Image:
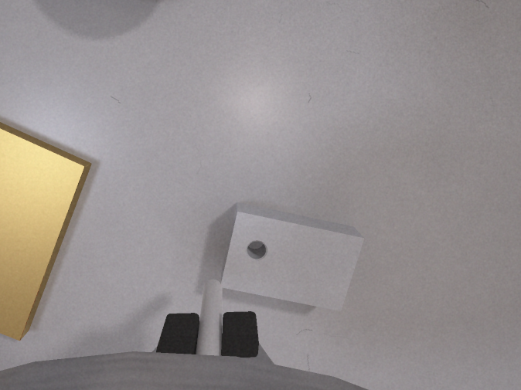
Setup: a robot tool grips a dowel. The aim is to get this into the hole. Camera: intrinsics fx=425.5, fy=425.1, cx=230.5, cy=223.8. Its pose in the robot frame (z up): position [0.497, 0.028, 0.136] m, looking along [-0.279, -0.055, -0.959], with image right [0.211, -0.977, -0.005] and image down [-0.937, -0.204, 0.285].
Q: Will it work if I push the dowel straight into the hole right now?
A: Not yet. Tilt the dowel's tail end 2.4 degrees away from the viewer, pivoting on its tip. Move the dowel 13.2 mm to the right and 6.8 mm toward the viewer. Then push it straight in.

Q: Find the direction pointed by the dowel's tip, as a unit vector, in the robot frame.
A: [-0.05, 0.01, -1.00]

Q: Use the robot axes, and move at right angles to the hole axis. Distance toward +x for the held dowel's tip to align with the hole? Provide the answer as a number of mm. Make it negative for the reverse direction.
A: 9.6

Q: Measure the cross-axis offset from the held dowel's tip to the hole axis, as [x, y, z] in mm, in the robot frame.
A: [9.6, -11.3, 0.0]

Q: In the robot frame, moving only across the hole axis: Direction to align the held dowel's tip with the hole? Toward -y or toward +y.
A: -y

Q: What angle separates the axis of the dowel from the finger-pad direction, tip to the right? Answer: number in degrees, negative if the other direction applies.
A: -1.4

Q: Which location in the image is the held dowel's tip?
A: [212, 288]

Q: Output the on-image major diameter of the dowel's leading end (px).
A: 19

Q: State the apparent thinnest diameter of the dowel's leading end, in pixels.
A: 17

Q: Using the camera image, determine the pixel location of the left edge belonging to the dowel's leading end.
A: [203, 288]

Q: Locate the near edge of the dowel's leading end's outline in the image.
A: [212, 279]

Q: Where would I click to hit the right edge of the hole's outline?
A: [266, 250]

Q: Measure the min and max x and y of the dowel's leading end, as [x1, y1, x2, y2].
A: [203, 279, 222, 296]

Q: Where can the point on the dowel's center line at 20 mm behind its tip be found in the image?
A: [210, 320]

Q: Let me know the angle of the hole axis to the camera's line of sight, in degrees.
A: 20.3

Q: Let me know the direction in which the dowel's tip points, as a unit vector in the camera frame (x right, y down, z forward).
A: [-0.02, -0.24, 0.97]

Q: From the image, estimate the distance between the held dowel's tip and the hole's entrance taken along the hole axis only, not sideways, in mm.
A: 12.1

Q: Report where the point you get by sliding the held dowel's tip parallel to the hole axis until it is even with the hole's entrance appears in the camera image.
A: [214, 271]

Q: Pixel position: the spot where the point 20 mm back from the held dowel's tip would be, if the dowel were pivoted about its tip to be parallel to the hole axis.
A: [208, 323]
